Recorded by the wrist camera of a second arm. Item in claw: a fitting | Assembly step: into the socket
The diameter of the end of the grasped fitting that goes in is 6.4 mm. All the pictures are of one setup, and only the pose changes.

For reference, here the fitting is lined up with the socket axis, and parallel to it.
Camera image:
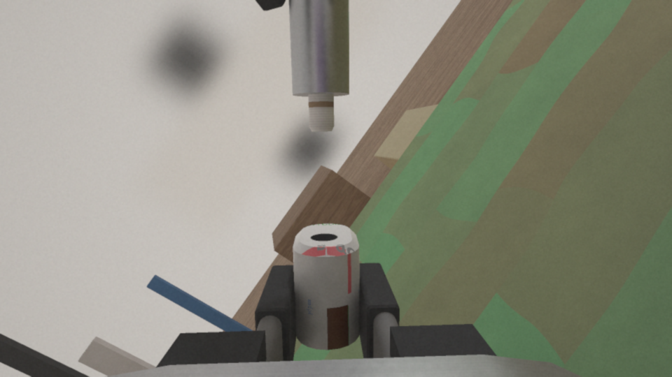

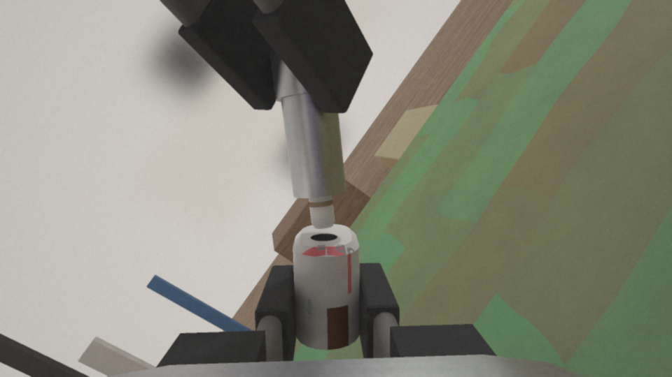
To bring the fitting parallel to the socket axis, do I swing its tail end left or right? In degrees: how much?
Right, 5.3 deg

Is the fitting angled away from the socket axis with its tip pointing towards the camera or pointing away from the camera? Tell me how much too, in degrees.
Towards, 2.8 deg
